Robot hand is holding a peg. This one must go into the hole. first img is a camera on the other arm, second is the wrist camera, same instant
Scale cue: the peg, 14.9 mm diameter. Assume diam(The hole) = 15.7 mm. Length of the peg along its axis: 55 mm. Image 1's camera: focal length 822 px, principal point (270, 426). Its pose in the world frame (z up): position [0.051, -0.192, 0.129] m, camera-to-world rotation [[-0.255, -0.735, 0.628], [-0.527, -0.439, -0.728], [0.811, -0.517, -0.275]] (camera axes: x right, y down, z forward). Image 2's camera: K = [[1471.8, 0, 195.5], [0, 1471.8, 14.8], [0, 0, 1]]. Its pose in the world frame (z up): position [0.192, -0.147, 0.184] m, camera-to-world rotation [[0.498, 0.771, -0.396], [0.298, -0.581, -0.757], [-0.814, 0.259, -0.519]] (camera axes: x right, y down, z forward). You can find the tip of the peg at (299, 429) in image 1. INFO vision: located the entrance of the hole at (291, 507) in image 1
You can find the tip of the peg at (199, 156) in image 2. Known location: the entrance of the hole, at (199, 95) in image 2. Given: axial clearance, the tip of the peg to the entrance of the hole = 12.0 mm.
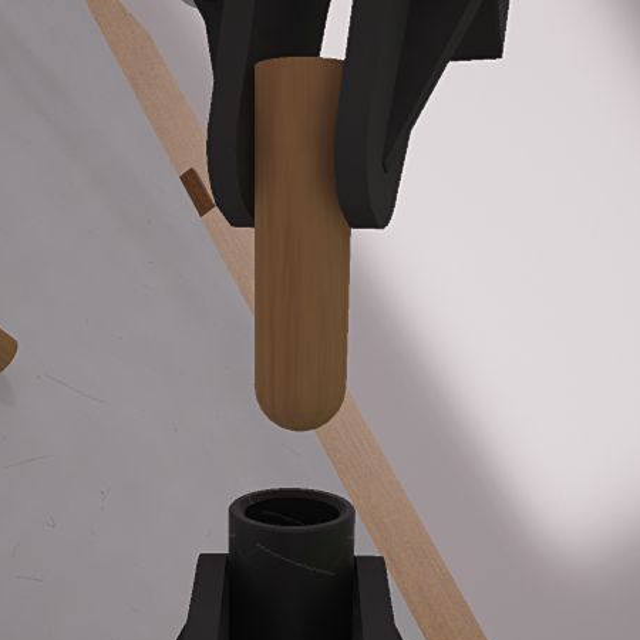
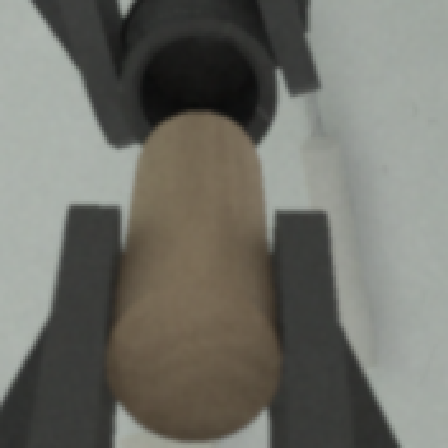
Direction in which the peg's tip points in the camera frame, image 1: [-0.01, 0.97, 0.25]

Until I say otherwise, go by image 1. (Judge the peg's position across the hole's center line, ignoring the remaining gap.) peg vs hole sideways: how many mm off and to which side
1.1 mm, right

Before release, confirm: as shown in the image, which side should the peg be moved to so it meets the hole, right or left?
Left

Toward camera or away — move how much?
4.0 mm toward the camera.

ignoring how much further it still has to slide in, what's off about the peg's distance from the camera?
it's too far
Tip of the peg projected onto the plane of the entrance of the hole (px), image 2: (199, 126)
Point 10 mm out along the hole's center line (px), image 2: (198, 119)

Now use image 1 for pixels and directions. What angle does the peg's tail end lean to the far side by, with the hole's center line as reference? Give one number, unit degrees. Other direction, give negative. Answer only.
0
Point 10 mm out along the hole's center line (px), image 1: (292, 447)
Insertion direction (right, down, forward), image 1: [0.00, 0.97, 0.24]
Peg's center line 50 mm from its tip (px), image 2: (194, 337)
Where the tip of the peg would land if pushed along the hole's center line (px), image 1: (298, 499)

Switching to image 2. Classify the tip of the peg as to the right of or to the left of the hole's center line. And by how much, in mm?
Right, 0.2 mm

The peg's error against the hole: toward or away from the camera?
Away

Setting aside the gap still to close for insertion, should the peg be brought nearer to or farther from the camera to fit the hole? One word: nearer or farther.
nearer
